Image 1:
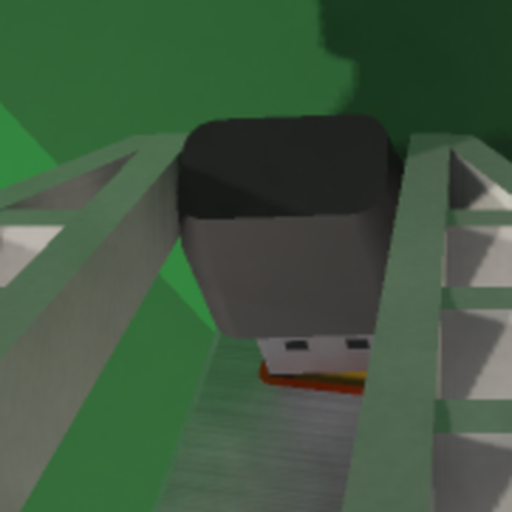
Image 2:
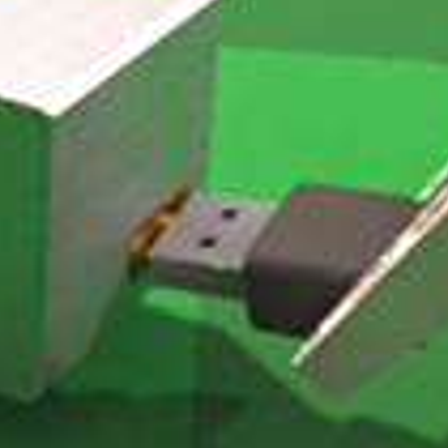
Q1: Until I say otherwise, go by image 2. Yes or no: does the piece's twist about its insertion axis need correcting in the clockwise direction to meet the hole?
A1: Yes
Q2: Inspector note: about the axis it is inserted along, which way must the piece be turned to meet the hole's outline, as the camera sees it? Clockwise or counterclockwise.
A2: clockwise
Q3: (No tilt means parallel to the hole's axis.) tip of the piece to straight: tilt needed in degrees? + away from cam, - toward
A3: -4.5°
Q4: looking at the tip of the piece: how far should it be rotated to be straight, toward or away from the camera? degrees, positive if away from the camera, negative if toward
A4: -4.5°
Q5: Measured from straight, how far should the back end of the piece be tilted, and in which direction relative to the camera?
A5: 4.5°, away from the camera
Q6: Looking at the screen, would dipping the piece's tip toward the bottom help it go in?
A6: No
